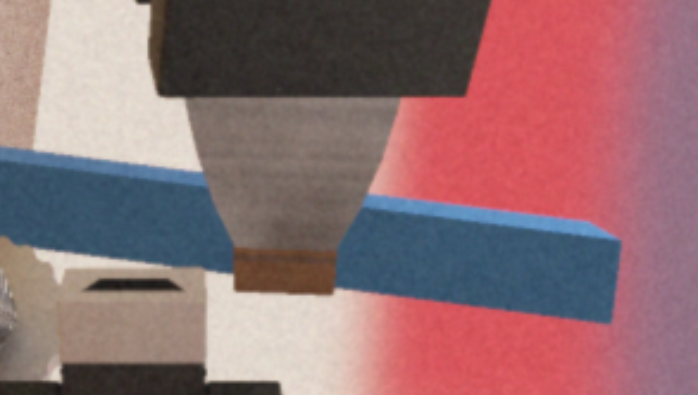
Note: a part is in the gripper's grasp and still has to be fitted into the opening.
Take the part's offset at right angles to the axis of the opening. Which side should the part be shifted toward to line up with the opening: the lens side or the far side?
the far side

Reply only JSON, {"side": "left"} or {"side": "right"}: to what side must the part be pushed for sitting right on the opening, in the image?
{"side": "left"}

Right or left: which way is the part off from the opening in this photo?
It's off to the right.

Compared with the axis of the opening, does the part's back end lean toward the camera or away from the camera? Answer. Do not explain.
Toward

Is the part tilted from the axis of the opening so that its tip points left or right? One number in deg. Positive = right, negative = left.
1

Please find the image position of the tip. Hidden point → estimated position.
(283, 287)

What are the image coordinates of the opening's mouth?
(133, 284)

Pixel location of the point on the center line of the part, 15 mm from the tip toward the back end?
(288, 147)

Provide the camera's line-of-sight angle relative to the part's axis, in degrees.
50°

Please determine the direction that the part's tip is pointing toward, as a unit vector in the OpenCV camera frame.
[0.02, 0.91, 0.41]

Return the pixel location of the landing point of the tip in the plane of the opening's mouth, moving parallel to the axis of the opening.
(282, 315)
